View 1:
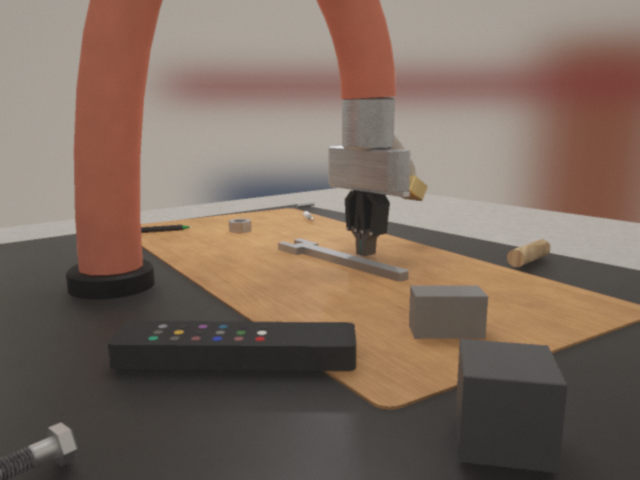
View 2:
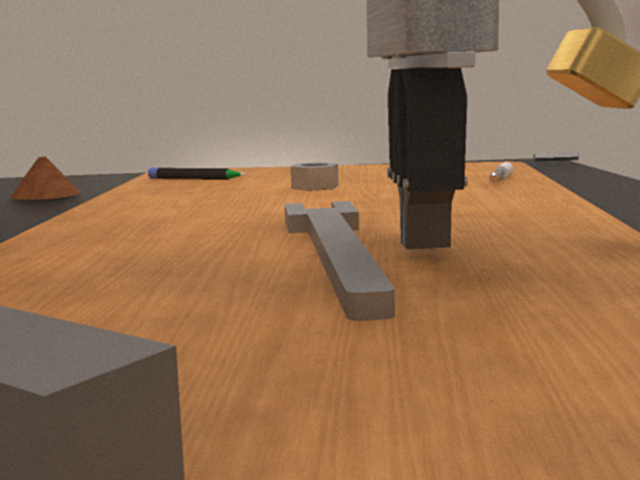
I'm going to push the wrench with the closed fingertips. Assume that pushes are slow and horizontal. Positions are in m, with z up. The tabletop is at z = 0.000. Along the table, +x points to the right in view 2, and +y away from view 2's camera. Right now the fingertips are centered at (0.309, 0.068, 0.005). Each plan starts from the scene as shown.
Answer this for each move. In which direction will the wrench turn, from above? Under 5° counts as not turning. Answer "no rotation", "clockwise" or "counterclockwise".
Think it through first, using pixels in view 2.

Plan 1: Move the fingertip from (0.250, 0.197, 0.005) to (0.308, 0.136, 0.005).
Center of mass: (335, 242)
Path: (304, 204) to (408, 218)
Looking along the push, its line passes 0.070 m left of the center of mass.
Pushing on the left turns it clockwise.
Answer: clockwise

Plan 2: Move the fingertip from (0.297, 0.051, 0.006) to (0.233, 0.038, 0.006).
Center of mass: (335, 242)
Path: (401, 251) to (257, 261)
Looking along the push, its line passes 0.032 m left of the center of mass.
Pushing on the left turns it clockwise.
Answer: clockwise
